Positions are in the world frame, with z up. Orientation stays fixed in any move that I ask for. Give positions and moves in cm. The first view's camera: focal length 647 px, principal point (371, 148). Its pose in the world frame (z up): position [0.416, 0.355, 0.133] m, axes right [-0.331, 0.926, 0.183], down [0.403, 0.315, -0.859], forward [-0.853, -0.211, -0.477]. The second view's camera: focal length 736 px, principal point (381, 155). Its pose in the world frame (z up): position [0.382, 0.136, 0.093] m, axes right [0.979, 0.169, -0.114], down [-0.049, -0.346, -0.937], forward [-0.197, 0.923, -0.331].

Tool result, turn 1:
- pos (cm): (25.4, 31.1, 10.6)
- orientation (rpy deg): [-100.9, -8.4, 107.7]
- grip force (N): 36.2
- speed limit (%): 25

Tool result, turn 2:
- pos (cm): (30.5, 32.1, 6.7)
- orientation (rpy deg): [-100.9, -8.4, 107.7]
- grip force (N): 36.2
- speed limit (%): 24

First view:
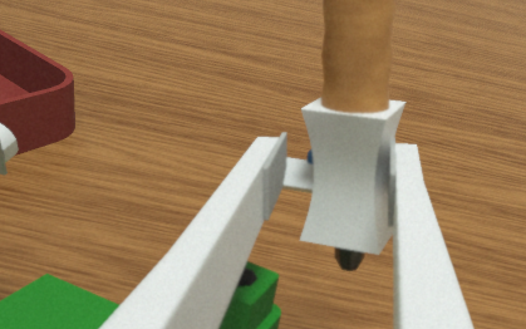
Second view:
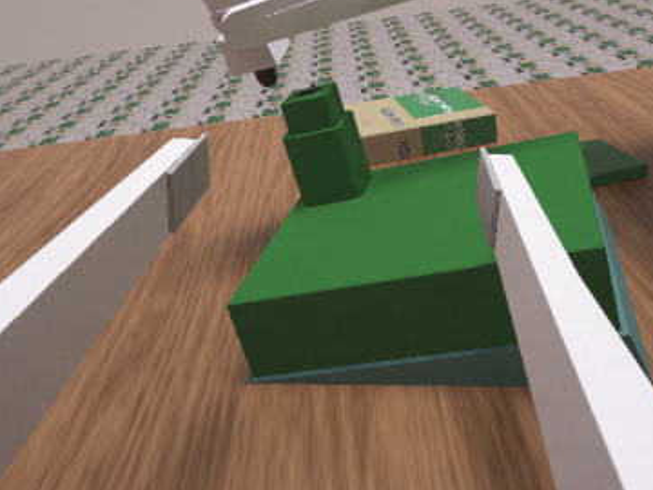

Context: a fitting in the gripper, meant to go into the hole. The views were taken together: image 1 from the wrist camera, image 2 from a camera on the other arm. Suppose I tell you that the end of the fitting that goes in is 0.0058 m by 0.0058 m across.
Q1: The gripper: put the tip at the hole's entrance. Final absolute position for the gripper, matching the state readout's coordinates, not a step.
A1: (32.1, 30.4, 6.8)
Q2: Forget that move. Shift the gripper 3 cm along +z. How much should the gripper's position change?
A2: (0.0, 0.0, 3.0)
